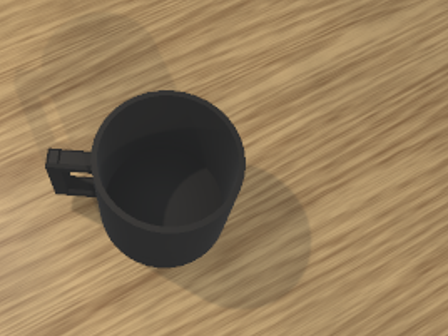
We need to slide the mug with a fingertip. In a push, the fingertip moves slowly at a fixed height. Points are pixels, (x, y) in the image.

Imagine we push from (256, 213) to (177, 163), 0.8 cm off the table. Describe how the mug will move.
It slides, and turns counterclockwise by about 30° (seen from above).
